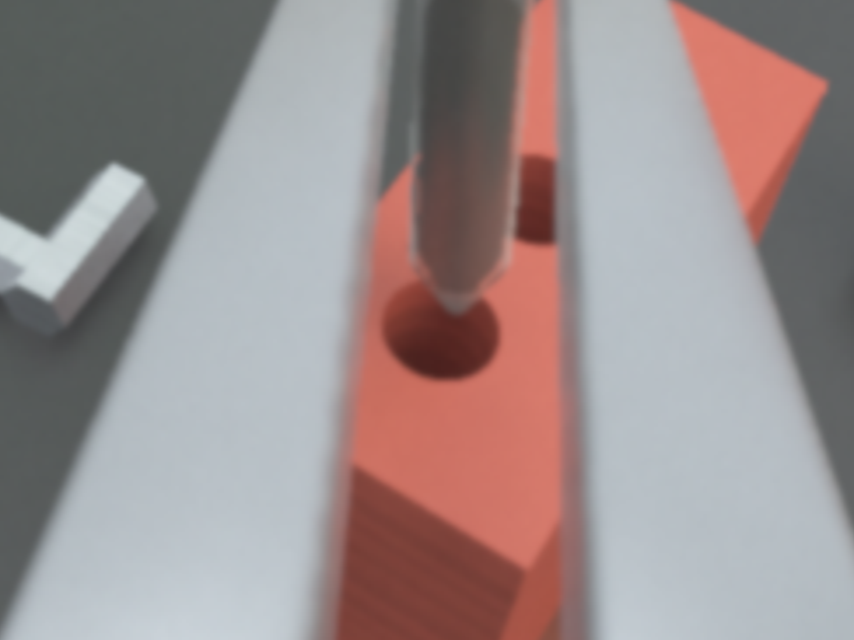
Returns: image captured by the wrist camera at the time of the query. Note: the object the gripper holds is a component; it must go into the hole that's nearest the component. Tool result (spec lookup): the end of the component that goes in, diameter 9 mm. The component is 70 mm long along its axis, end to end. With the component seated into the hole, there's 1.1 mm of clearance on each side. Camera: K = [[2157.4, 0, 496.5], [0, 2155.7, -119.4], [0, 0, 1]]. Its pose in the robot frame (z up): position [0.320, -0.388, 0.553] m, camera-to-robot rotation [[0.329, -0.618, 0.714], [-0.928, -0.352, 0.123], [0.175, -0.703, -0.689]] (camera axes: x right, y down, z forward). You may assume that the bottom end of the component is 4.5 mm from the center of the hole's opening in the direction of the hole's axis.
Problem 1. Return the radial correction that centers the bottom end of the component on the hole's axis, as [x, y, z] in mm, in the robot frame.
[-0.2, 0.7, 0.0]
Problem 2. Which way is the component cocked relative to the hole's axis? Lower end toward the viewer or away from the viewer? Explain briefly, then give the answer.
Lower end at [457, 302]
30 mm back along its center line: [469, 91]
If it were straight, that would be at [517, 89]
The difference has a component of 12.8 px toward the viewer
At about 9.47 px/mm, that's 12.8 / 9.47 = 1.4 mm
Its tail end leans asin(1.4 / 30) = 3° that way, so its lower end points away from the viewer
Answer: Away
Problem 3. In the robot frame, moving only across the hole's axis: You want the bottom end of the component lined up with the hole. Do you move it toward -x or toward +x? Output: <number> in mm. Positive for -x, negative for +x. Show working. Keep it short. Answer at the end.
Move to the right ≈ -0.7 mm, along [0.12, -0.99, 0.00]
Move away from the viewer ≈ -0.1 mm, along [0.99, 0.12, 0.00]
x: -0.7 × 0.12 + -0.1 × 0.99 = -0.2 mm
Answer: +0.2
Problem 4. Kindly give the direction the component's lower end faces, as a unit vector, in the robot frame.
[0.06, -0.12, -0.99]
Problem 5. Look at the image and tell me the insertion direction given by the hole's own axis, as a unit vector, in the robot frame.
[0.00, 0.00, -1.00]
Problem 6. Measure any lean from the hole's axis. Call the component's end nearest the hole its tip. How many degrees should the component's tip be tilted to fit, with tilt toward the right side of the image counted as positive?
-7°
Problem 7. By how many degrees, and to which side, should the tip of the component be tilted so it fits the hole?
7° to the left
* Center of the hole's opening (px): [441, 328]
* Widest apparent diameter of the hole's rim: 122 px
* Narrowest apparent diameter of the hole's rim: 102 px
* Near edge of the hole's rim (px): [426, 379]
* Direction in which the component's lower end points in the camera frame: [-0.05, 0.70, 0.71]
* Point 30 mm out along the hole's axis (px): [499, 122]
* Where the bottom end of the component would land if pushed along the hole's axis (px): [448, 330]
